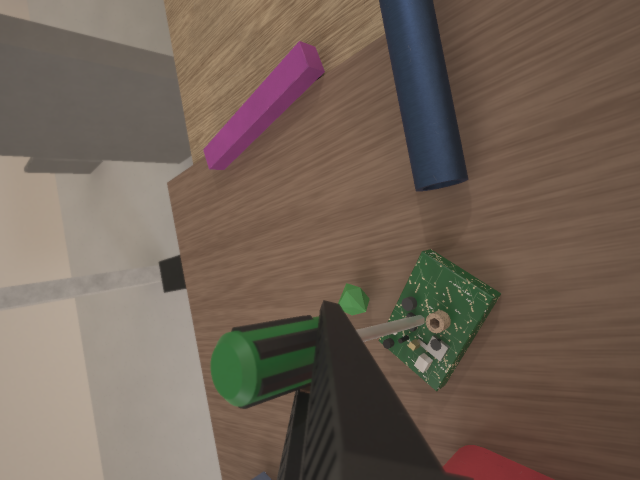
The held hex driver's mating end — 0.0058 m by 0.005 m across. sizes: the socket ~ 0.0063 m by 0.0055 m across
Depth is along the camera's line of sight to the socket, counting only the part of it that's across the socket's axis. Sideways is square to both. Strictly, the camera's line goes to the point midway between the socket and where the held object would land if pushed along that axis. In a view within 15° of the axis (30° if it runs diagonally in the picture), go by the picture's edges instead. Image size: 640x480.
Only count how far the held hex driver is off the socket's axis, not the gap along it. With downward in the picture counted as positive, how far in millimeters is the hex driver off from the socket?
-5 mm

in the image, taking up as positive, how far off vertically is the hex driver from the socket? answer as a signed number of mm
+5 mm

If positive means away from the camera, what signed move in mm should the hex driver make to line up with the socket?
-4 mm

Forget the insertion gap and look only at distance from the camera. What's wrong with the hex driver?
Too far from the camera.

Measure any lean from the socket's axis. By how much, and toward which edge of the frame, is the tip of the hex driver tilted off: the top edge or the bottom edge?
5° toward the bottom edge

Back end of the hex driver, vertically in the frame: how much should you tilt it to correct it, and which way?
5°, down

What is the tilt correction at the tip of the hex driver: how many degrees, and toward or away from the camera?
5° toward the camera

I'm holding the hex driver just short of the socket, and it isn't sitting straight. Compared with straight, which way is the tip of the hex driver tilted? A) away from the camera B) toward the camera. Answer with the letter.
A
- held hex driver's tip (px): (420, 319)
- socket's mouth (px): (434, 323)
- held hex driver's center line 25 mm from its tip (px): (396, 326)
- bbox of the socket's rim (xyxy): [429, 318, 439, 328]
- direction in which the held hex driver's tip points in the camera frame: [0.67, 0.02, 0.74]
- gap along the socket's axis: 4 mm
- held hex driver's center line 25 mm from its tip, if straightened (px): (395, 332)
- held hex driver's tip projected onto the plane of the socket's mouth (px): (424, 318)
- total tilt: 7 deg
